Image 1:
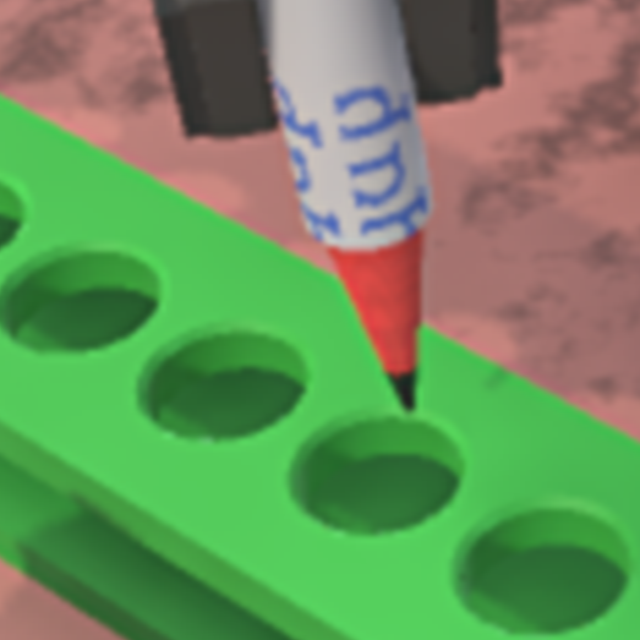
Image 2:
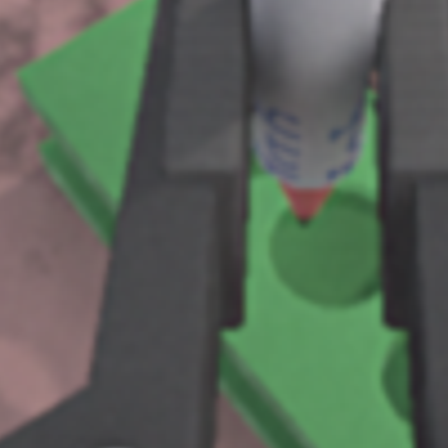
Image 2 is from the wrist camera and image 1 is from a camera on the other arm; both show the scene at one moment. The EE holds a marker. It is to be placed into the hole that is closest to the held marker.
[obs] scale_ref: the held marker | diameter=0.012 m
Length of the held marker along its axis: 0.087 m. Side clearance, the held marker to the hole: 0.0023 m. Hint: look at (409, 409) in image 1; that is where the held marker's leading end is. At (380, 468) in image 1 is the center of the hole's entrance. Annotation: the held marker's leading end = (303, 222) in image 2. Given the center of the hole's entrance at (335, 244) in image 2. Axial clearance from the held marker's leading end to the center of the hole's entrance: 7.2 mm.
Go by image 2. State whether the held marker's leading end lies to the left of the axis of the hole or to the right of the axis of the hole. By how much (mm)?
left, 3.9 mm
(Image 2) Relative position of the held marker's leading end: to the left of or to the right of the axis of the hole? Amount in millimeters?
left, 3.9 mm
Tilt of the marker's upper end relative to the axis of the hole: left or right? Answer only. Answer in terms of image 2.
right
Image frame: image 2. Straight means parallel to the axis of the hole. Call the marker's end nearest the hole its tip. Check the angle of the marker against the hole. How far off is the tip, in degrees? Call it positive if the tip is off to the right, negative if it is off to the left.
-2°
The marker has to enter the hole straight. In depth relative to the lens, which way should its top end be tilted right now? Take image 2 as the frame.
Away from the lens
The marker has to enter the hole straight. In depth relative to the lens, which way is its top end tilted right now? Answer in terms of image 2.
Toward the lens
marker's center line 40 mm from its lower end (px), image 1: (343, 80)
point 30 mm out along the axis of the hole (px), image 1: (341, 248)
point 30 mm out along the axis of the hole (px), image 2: (338, 131)
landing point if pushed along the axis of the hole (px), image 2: (304, 247)
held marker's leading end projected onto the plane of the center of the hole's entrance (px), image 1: (417, 458)
